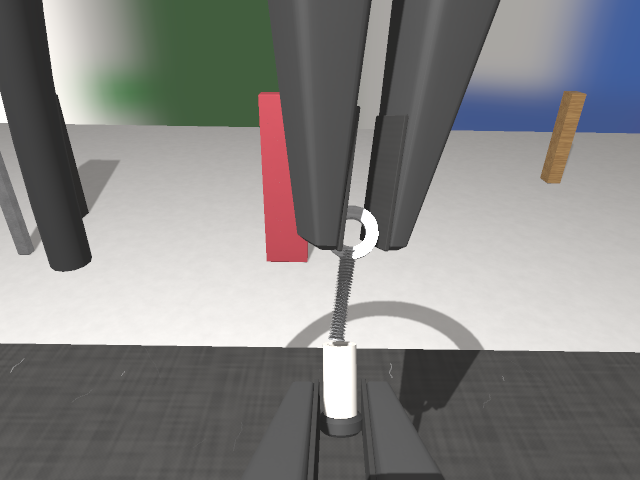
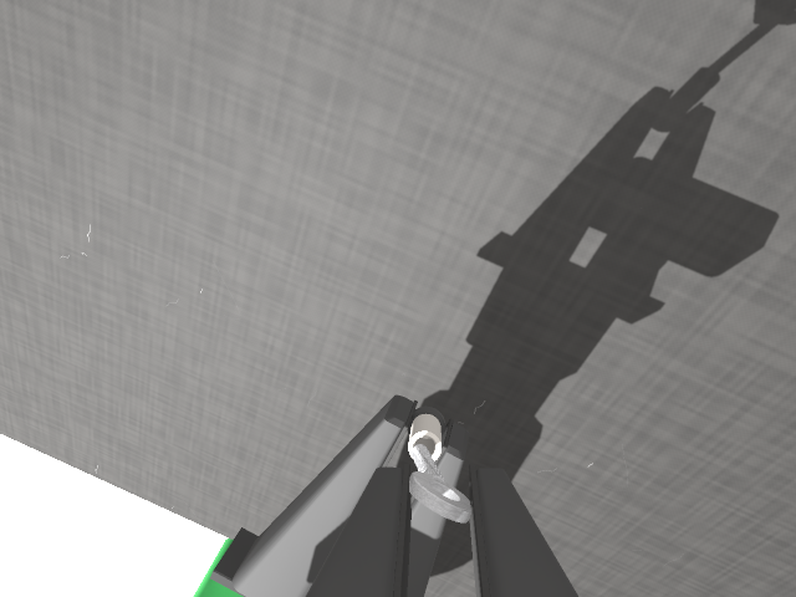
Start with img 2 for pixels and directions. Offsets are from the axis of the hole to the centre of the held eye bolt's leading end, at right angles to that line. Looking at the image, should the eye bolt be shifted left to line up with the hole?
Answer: No

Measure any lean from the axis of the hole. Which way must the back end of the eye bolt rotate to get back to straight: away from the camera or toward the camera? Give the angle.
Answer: Away from the camera, 1.6°

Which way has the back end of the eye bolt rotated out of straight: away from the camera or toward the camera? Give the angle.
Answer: Toward the camera, 1.6°

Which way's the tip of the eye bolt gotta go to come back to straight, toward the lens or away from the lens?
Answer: Toward

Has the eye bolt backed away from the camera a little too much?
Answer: Yes

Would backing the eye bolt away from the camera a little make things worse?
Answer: Yes

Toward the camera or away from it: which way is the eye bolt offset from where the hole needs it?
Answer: Away

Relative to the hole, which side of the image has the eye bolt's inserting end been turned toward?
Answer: Left

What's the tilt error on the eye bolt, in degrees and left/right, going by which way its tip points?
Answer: 10.3° left

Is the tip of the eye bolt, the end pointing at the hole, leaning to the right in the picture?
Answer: No
